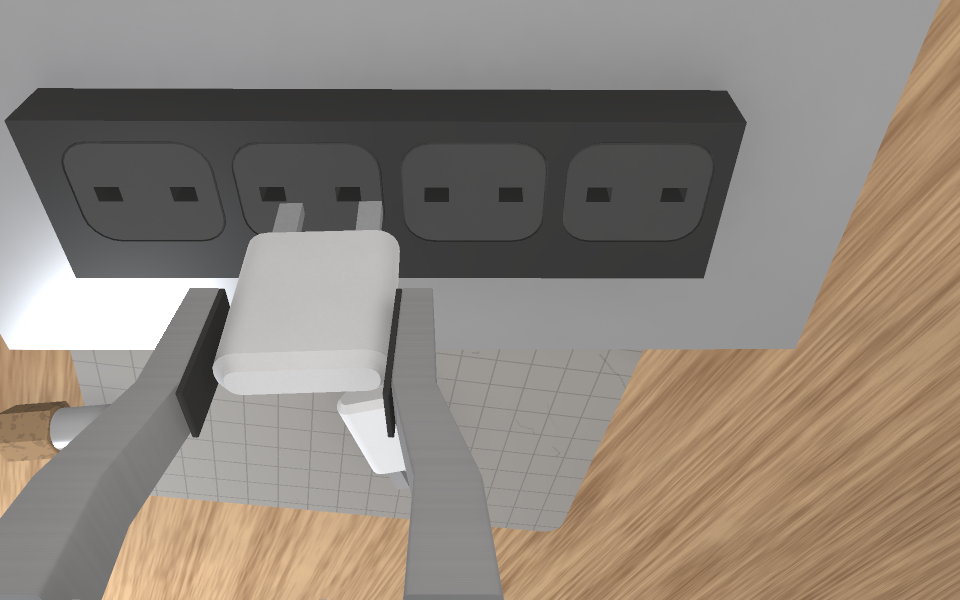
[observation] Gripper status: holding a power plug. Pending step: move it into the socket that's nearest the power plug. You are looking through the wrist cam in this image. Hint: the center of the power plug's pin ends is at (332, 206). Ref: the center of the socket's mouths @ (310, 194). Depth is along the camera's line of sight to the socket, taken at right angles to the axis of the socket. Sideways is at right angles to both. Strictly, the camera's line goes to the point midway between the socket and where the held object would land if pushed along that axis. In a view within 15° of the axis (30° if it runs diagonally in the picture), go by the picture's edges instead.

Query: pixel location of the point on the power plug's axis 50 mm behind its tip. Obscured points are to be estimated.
(310, 333)
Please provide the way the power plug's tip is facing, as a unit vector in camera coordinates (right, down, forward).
[-0.04, -0.68, 0.73]
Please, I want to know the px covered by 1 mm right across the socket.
3.5
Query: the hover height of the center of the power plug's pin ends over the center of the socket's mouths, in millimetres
9 mm
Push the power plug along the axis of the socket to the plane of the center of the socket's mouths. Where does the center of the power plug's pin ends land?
(336, 189)
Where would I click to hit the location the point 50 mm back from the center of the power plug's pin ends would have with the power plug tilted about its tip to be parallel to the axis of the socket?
(301, 328)
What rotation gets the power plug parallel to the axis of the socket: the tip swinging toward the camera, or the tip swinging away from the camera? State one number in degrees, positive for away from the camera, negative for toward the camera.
+1
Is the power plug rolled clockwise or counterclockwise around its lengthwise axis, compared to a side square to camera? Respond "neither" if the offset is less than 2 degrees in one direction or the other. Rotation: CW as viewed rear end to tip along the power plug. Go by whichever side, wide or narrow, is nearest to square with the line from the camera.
Counterclockwise
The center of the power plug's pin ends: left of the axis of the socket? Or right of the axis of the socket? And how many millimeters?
Right, 7 mm
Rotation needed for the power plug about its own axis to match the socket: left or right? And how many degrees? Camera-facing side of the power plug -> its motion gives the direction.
0 degrees
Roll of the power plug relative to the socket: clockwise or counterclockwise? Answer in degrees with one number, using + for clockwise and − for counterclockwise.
0
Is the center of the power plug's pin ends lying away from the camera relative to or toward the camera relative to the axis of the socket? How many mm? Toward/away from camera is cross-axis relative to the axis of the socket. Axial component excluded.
Toward, 4 mm
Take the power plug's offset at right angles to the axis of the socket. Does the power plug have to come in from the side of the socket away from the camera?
No
